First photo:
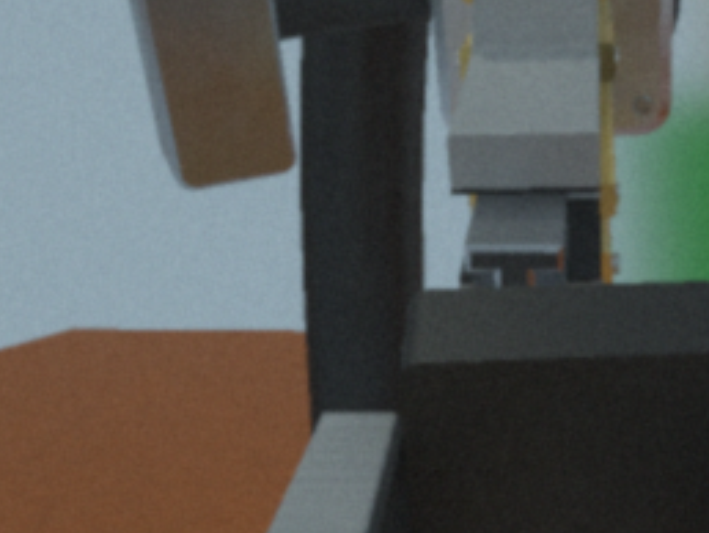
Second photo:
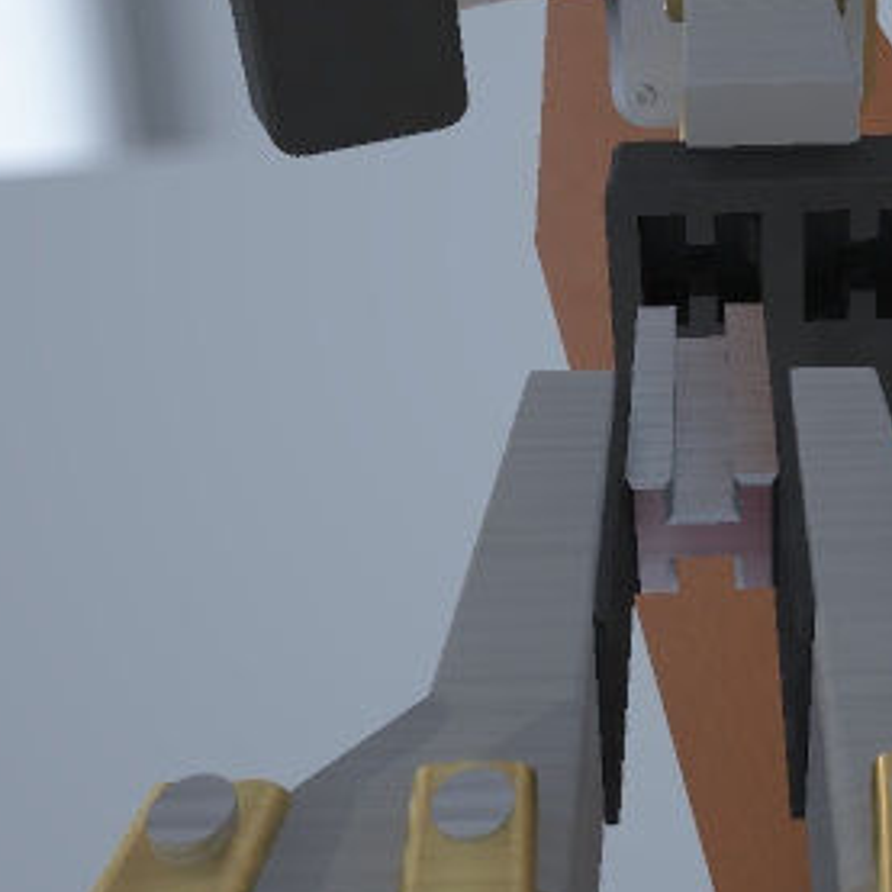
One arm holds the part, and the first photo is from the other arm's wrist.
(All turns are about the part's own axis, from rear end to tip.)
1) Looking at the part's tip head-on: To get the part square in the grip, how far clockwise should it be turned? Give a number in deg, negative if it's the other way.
-1
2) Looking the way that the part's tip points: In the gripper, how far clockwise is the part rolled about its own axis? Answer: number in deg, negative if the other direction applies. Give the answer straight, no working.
-1
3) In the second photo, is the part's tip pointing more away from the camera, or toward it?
away
